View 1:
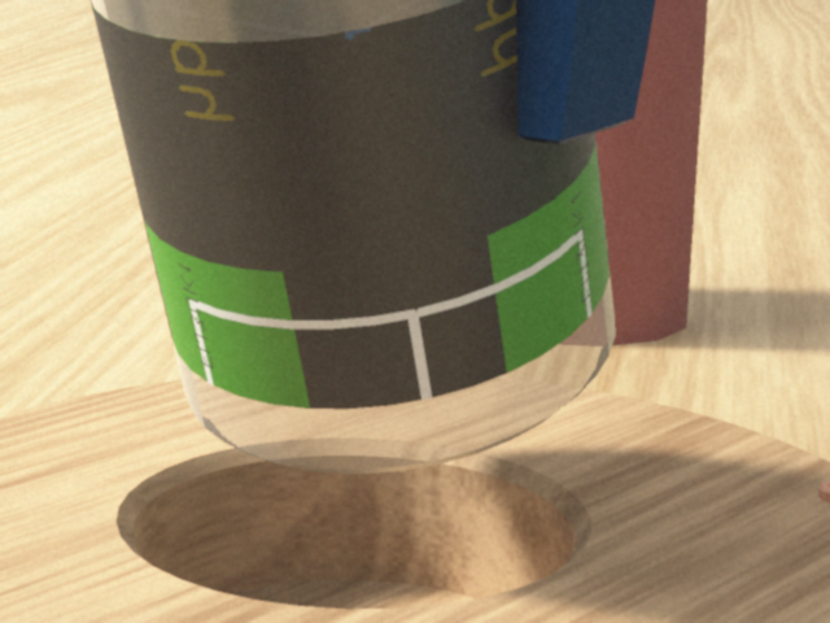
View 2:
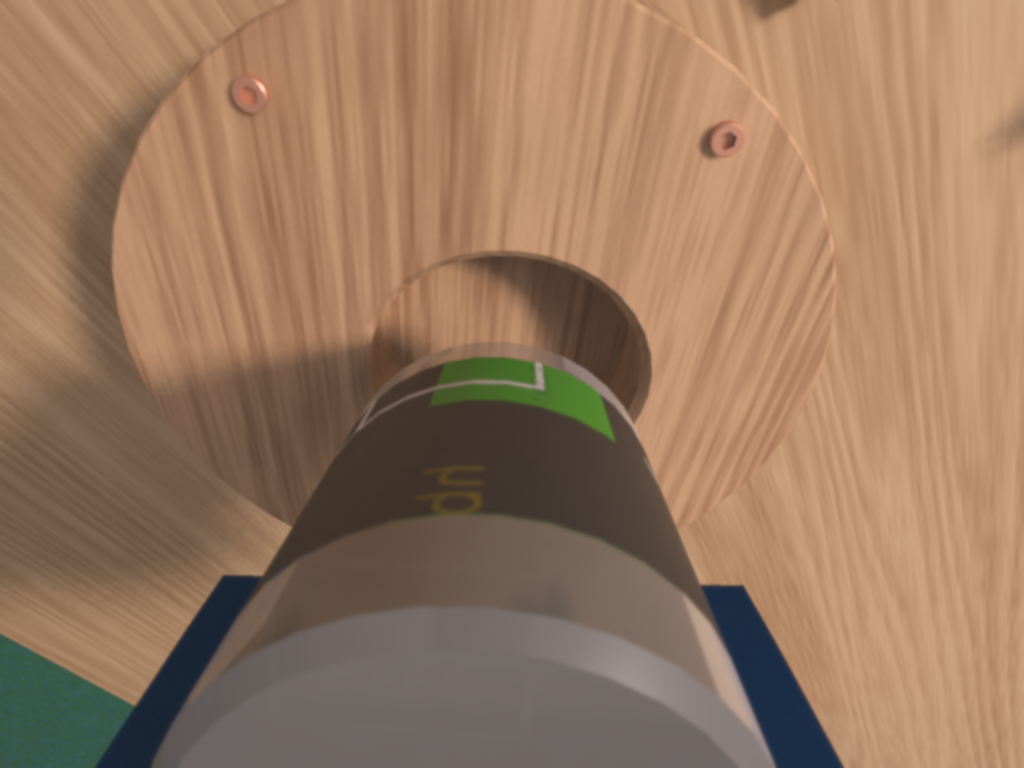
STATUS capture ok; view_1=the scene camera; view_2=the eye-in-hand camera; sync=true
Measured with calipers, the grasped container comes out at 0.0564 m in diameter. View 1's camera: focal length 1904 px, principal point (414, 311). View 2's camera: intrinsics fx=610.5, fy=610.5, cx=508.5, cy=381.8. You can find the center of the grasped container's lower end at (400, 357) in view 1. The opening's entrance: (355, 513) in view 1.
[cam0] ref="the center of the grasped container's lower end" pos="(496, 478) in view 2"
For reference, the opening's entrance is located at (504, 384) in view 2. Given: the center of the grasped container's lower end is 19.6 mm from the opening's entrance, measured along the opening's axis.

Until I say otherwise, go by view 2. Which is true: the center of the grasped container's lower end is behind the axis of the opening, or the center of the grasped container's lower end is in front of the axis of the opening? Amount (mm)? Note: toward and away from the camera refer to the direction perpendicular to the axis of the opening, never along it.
Behind, 7.7 mm

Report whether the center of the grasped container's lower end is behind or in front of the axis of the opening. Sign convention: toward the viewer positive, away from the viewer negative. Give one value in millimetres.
-7.7

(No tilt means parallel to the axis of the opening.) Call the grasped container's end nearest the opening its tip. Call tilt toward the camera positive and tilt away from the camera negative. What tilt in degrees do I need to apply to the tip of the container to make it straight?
+18°

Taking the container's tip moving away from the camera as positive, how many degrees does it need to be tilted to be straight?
-18°

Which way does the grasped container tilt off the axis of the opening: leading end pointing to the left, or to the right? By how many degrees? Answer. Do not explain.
Right, 1 degree

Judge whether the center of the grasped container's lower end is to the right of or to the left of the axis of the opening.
Left
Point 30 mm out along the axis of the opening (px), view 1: (359, 289)
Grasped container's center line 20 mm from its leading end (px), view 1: (377, 221)
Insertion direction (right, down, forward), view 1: [-0.03, 0.97, 0.25]
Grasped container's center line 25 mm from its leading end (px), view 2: (489, 559)
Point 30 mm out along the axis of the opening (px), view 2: (500, 493)
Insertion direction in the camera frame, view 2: [0.02, -0.62, 0.78]
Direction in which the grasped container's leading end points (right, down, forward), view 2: [0.02, -0.35, 0.94]
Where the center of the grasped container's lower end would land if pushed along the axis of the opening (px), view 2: (498, 411)
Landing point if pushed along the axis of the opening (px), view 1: (396, 499)

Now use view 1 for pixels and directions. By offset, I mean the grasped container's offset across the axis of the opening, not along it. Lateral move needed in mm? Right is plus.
-5.4 mm
